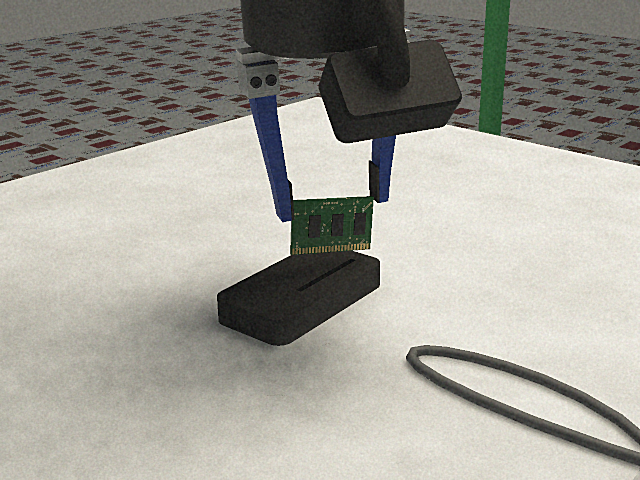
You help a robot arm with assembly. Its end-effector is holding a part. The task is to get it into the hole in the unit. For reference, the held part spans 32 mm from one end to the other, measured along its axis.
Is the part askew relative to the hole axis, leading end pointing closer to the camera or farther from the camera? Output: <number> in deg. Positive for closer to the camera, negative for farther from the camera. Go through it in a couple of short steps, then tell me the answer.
If it were straight, the part would be seen about 66° from end-on
It's seen about 71° from end-on
Its top leans 71 - 66 = 5° farther from the camera, so its leading end points closer to the camera
Final answer: 5
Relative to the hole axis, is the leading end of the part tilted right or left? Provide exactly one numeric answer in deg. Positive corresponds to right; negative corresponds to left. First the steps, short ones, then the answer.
Leading end at [330, 251]
30 mm back along its center line: [333, 202]
If it were straight, that would be at [330, 203]
The difference has a component of 3.1 px right
At about 1.75 px/mm, that's 3.1 / 1.75 = 1.8 mm
Its top leans asin(1.8 / 30) = 3° that way, so its leading end points left
Final answer: -3
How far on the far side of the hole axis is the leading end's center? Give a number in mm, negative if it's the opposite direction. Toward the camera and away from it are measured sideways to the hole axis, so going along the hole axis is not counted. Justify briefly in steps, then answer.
Leading end at [330, 251], hole at [327, 274]
Gap along the axis ≈ 7.7 mm
Pushed straight in, it lands at [330, 263]
Its miss has a component of 10.5 px farther from the camera
Scale that way ≈ 0.74 px/mm
Offset = 10.5 / 0.74 = 14.2 mm
Final answer: 14.2
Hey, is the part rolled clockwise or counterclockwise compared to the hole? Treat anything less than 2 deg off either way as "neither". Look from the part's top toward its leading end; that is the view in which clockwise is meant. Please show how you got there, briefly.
Across its leading end, its midline runs from [291, 254] to [368, 249]
Matched to the hole, that would run from [304, 261] to [355, 242]
So it's rolled about 32° clockwise
Final answer: clockwise
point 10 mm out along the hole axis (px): [326, 258]
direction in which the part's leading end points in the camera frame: [-0.05, 0.95, 0.31]
